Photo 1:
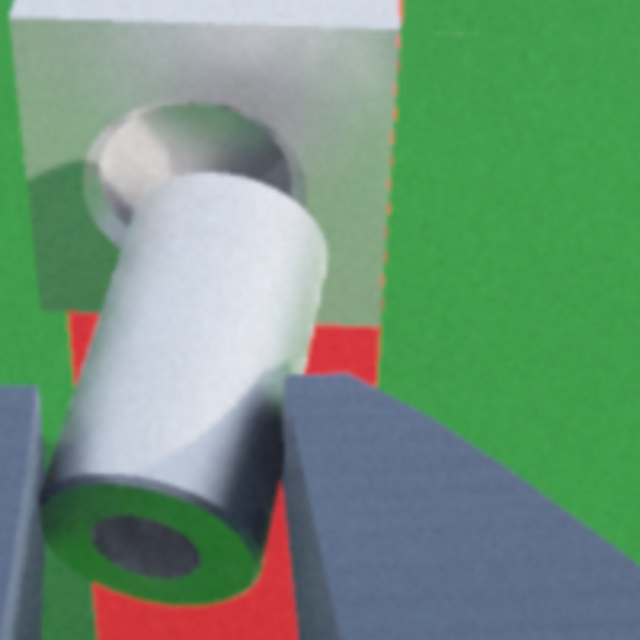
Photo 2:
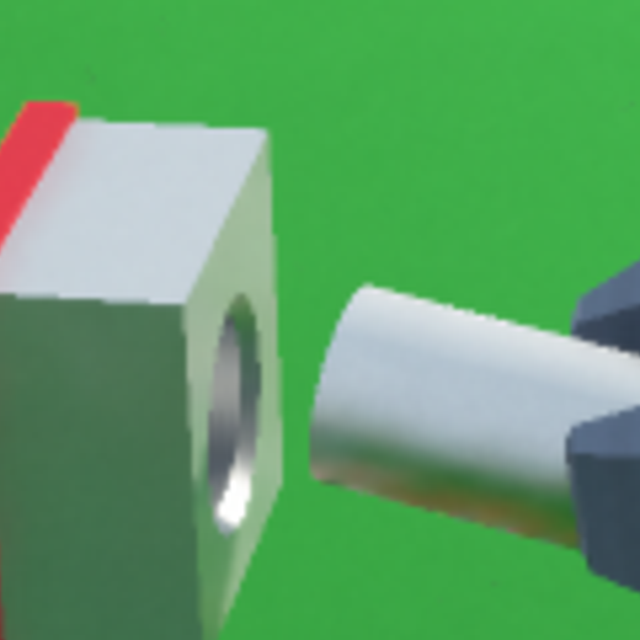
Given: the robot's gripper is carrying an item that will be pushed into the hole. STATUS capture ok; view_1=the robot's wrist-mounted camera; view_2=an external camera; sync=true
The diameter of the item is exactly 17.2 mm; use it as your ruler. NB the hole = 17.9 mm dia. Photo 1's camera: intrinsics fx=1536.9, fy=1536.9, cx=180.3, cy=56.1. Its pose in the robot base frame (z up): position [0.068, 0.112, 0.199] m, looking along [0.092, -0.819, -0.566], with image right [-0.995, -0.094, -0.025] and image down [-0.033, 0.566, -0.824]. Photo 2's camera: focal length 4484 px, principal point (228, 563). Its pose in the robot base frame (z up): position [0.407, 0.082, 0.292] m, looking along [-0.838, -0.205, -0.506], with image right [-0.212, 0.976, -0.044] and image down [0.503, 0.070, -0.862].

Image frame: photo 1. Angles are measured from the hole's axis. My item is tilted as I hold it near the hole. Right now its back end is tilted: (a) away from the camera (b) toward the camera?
a
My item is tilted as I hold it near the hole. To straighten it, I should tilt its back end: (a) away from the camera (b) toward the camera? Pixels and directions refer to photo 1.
b
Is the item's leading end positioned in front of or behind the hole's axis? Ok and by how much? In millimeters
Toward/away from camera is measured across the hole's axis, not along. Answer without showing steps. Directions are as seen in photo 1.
2 mm in front
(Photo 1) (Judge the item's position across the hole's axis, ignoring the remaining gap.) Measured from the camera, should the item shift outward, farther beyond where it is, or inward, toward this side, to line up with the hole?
Outward
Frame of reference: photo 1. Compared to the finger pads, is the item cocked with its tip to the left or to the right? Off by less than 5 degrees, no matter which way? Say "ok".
Right
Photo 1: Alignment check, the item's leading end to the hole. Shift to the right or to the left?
Left
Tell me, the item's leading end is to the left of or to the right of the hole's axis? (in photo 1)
Right
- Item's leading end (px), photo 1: (229, 242)
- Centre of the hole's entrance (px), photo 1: (194, 190)
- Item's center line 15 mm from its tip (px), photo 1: (190, 384)
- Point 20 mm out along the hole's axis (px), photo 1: (172, 347)
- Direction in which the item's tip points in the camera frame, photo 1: [0.23, -0.66, 0.71]
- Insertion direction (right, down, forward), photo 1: [0.09, -0.57, 0.82]
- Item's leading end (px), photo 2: (343, 383)
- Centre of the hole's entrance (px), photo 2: (234, 414)
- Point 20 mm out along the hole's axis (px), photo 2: (466, 429)
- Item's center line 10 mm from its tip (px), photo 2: (454, 412)
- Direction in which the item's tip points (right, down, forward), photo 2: [-0.93, -0.26, 0.25]
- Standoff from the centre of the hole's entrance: 9 mm
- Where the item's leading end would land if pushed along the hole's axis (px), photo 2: (243, 377)
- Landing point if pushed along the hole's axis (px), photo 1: (235, 178)
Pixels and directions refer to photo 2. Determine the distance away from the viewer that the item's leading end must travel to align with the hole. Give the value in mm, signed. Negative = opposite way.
-3
